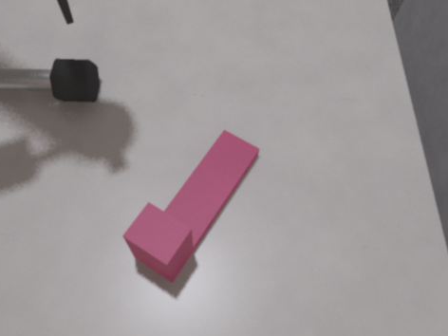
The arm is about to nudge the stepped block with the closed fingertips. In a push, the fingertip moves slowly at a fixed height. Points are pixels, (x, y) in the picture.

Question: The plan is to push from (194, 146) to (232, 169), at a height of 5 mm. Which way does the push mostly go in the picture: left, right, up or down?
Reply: right

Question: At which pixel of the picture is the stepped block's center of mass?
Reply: (183, 217)

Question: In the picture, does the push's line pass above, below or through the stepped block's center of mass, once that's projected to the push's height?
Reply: Above it

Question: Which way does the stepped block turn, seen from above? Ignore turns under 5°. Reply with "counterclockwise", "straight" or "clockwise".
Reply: clockwise
